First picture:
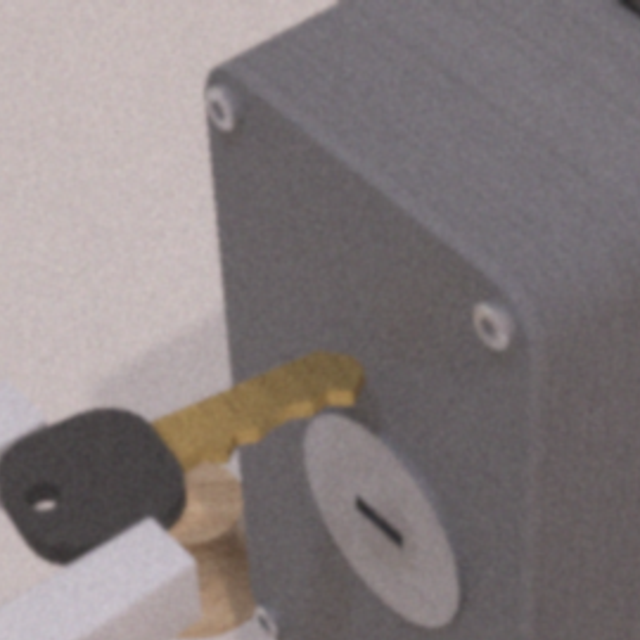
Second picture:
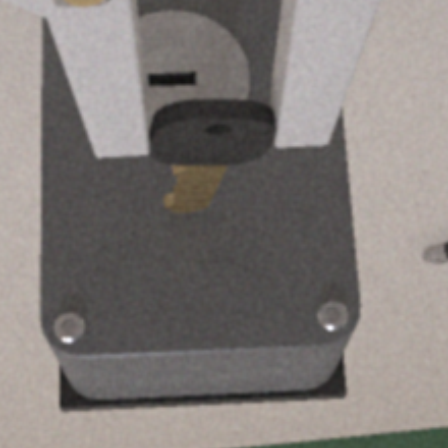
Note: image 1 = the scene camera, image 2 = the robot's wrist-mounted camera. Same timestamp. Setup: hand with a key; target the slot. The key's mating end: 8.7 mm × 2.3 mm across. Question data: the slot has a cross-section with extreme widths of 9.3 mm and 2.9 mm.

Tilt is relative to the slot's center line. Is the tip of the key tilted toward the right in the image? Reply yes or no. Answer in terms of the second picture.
no
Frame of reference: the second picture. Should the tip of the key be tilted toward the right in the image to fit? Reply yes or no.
yes
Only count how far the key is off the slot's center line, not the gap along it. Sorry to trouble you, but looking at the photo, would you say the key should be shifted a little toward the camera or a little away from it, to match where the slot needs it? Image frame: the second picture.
away
